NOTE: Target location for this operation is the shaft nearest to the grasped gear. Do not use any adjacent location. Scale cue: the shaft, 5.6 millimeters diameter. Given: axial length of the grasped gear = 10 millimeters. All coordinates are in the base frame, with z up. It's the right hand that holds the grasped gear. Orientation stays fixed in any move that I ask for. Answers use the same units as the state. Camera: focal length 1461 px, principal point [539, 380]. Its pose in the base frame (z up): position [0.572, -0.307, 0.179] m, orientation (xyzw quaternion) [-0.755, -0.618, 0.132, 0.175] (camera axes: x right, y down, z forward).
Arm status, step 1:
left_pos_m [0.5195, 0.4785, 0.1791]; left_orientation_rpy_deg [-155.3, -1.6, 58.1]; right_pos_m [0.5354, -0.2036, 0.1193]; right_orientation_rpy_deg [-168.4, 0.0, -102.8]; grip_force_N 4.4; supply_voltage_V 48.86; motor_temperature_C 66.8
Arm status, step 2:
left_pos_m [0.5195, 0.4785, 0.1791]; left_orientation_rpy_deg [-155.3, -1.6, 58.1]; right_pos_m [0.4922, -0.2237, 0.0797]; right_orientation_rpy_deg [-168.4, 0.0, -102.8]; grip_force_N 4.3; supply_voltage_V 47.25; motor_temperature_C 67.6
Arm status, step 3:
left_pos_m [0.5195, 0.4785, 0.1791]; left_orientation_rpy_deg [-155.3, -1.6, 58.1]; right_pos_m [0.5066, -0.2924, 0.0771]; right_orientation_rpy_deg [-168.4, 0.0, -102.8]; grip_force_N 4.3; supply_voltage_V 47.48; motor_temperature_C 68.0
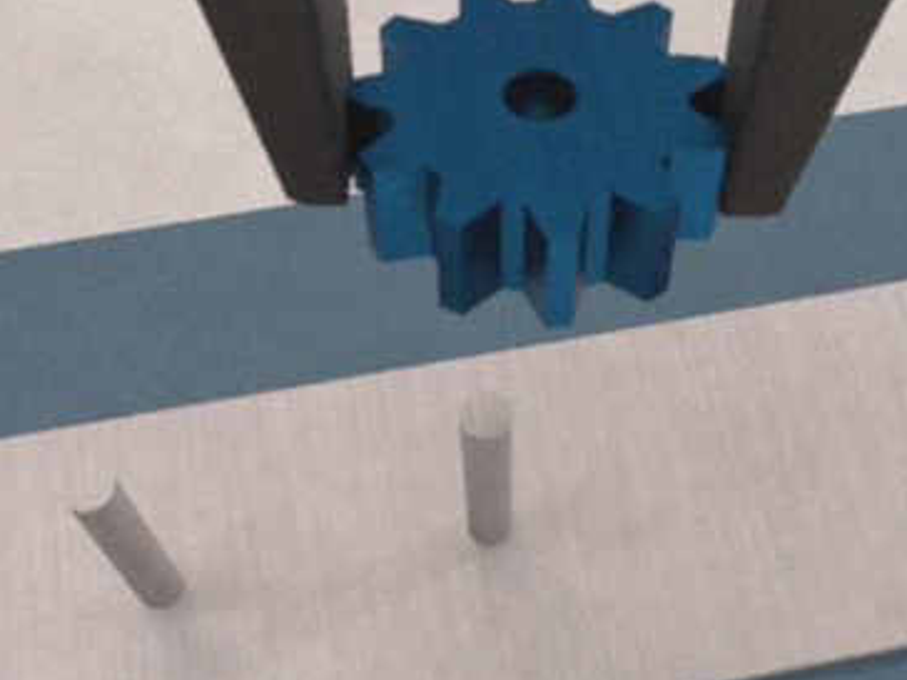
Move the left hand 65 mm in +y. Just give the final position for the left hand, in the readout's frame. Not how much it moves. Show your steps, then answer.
Now at [0.5195, 0.4785, 0.1791]
Move by [0.0000, 0.0650, 0.0000]
x: 0.5195 + 0.0000 = 0.5195
y: 0.4785 + 0.0650 = 0.5435
z: 0.1791 + 0.0000 = 0.1791
Answer: [0.5195, 0.5435, 0.1791]

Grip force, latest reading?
4.3 N

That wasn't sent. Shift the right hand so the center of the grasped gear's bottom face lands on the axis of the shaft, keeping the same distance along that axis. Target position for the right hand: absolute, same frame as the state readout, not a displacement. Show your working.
Now at [0.5066, -0.2924, 0.0771]
Move by [0.0044, -0.0058, 0.0000]
x: 0.5066 + 0.0044 = 0.5110
y: -0.2924 - 0.0058 = -0.2982
z: 0.0771 + 0.0000 = 0.0771
Answer: [0.5110, -0.2982, 0.0771]
